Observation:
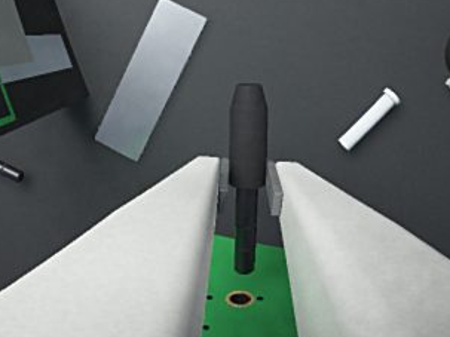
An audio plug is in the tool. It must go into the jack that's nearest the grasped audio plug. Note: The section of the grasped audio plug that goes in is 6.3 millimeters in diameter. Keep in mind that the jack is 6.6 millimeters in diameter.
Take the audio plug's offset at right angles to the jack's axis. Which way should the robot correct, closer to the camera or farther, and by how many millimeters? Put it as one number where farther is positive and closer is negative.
-3.1 mm
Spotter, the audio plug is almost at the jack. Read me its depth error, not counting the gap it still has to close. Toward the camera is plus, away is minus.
-3.1 mm
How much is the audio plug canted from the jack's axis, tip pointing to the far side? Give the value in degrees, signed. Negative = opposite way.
0
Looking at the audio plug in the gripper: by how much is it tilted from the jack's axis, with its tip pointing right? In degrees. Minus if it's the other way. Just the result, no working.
1
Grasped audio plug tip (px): (244, 271)
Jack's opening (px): (240, 298)
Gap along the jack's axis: 8.8 mm
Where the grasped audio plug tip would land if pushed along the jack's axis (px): (242, 293)
